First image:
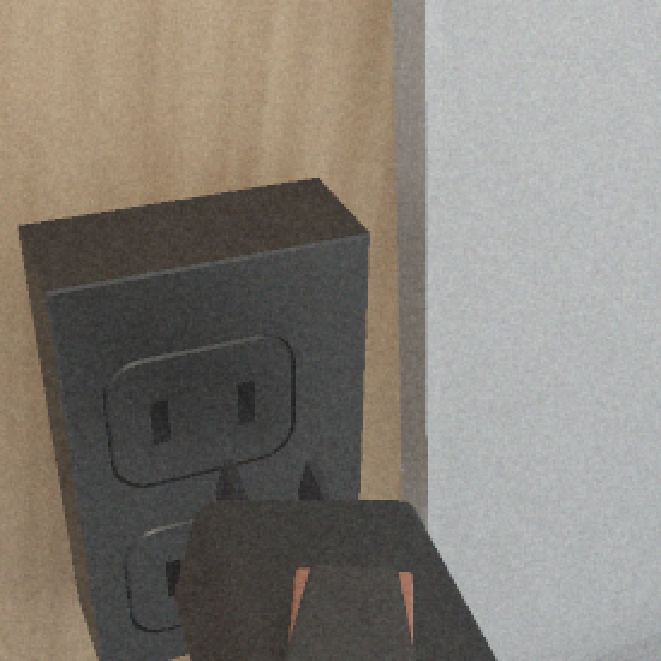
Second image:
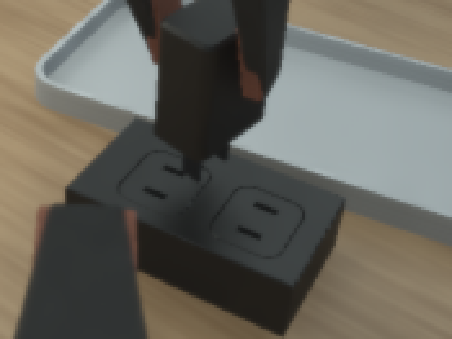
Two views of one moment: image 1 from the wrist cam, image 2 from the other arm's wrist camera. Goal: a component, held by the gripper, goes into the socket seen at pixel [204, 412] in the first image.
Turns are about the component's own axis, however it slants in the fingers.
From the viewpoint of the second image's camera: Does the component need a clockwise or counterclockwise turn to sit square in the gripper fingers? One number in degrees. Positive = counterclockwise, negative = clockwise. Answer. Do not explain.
14

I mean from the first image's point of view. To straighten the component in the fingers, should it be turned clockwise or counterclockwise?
Counterclockwise

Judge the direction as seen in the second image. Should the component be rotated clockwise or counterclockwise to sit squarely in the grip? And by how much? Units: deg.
Counterclockwise, 14°

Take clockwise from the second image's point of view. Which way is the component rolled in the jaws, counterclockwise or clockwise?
Clockwise
